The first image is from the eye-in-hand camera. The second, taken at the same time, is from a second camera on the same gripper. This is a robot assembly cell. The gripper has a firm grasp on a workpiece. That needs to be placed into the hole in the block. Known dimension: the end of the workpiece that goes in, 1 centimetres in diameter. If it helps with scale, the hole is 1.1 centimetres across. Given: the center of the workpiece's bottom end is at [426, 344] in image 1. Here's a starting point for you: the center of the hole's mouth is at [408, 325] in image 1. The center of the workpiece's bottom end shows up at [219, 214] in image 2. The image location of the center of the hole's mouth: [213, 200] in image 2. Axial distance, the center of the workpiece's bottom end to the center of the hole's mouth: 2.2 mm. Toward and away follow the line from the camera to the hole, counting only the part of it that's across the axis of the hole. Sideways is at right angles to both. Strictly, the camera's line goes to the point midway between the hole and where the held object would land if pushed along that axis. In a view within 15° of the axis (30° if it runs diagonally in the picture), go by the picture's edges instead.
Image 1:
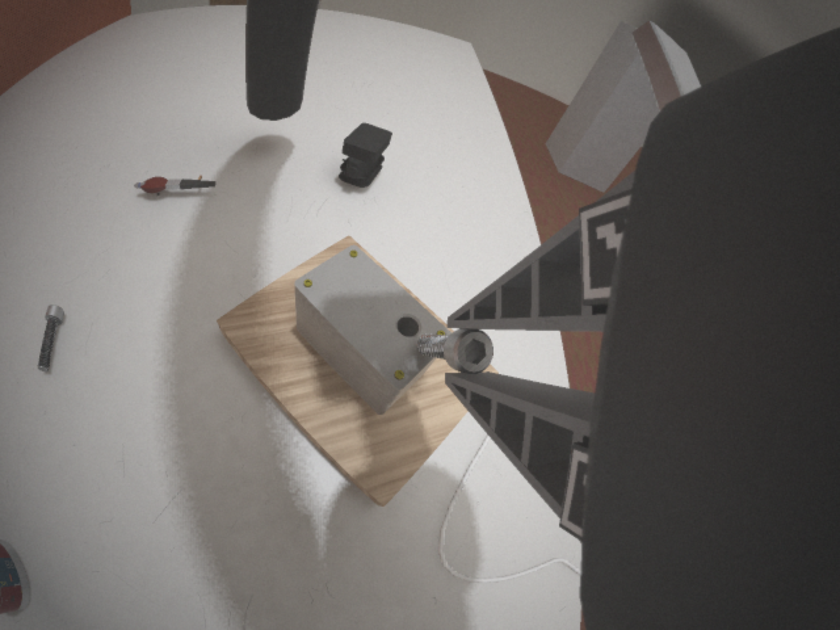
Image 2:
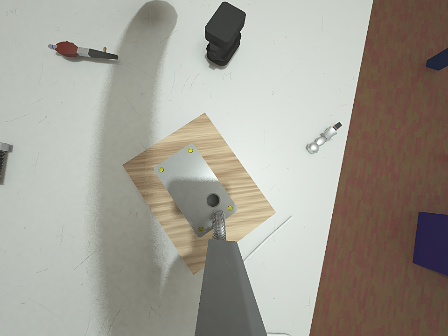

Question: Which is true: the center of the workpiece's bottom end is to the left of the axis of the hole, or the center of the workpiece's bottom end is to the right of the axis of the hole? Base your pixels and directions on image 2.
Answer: Right

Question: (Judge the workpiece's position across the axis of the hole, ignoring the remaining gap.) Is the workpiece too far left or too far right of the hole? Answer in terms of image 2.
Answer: right

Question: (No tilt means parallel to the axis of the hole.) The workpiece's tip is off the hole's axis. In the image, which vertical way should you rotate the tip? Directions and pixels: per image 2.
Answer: Down

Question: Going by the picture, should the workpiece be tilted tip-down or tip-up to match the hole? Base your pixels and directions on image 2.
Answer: tip-down

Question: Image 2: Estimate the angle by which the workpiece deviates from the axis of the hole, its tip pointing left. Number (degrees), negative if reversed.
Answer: -2

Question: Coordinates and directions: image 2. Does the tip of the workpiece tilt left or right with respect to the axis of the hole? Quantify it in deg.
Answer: Right, 2 deg

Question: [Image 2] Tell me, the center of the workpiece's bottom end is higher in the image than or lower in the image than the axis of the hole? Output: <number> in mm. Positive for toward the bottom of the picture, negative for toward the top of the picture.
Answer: +11.7

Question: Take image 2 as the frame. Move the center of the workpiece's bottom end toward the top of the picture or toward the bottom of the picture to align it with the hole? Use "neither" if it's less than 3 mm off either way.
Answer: Up
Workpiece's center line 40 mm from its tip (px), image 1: [465, 350]
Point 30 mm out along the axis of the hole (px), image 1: [427, 290]
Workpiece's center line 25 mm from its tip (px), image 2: [219, 235]
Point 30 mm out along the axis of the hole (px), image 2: [213, 203]
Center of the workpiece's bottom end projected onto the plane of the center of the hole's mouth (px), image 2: [219, 214]
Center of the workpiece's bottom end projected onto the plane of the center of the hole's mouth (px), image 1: [424, 346]
